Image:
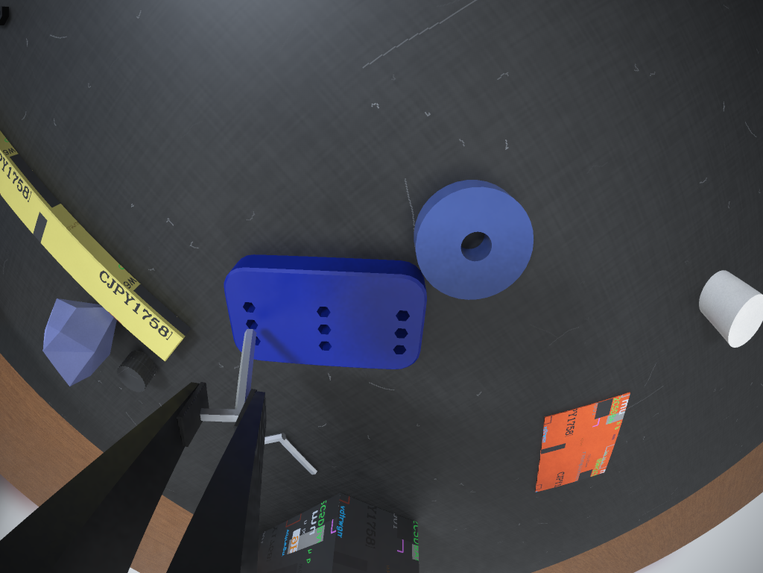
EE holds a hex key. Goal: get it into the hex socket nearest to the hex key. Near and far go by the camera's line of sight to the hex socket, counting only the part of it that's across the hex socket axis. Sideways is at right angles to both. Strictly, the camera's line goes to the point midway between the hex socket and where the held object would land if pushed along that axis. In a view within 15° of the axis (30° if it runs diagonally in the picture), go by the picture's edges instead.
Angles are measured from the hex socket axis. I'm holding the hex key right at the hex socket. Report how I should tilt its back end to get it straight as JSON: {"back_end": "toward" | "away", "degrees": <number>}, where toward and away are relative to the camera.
{"back_end": "toward", "degrees": 3}
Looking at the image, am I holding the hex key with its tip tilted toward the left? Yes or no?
Yes
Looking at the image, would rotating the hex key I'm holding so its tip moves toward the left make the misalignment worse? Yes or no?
Yes
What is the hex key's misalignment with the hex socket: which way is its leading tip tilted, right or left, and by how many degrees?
Left, 14 degrees
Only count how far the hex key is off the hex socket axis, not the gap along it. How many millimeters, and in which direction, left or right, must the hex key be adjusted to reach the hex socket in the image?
1.0 mm, left
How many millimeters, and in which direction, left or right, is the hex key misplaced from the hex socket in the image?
1.0 mm, right
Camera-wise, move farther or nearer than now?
Farther
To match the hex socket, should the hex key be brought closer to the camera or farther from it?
Farther
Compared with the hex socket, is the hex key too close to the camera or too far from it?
Too close
